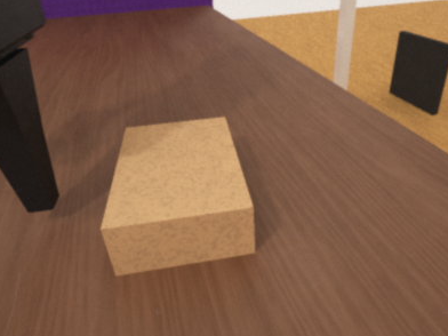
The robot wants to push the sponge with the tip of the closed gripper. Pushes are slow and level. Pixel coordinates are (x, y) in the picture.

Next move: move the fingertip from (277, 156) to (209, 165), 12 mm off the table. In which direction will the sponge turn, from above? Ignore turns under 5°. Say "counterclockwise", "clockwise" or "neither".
counterclockwise
